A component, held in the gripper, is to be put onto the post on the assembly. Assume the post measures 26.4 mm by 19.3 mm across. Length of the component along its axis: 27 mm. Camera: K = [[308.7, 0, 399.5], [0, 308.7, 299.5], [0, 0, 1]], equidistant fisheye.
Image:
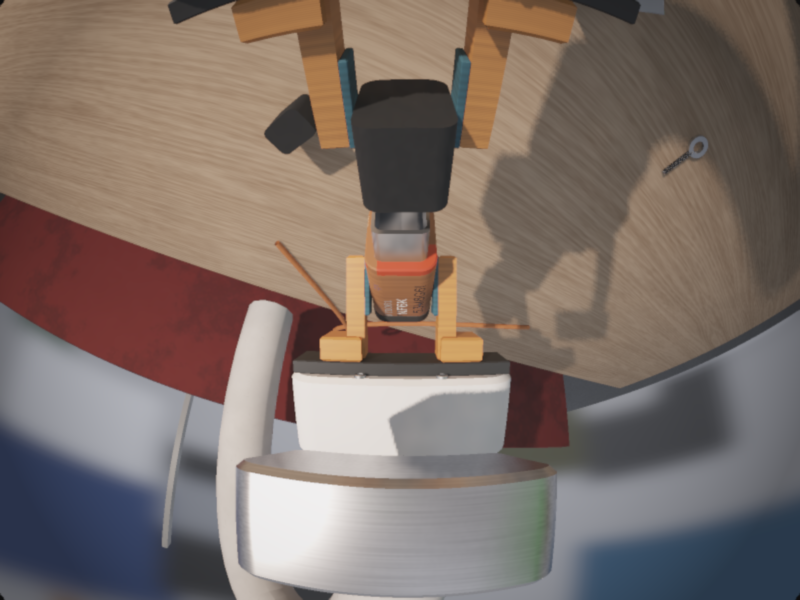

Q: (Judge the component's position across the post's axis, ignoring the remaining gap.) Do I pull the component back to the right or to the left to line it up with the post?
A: left

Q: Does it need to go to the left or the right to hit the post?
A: left

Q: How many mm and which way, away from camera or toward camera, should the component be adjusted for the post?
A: 2 mm away from the camera.

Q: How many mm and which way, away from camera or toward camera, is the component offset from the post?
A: 2 mm toward the camera.
